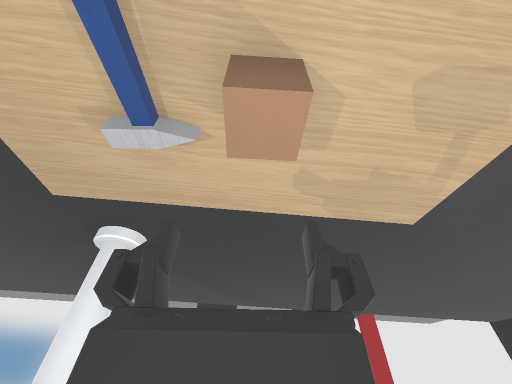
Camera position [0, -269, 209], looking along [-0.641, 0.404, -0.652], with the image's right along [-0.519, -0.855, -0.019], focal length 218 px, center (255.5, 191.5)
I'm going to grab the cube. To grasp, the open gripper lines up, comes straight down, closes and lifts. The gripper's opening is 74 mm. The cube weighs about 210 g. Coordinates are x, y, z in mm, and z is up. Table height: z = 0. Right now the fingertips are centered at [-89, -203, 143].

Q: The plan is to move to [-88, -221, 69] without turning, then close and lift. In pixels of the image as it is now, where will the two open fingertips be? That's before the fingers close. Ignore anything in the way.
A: [217, 138] and [313, 139]

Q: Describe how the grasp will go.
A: The fingers miss it, and close on air.
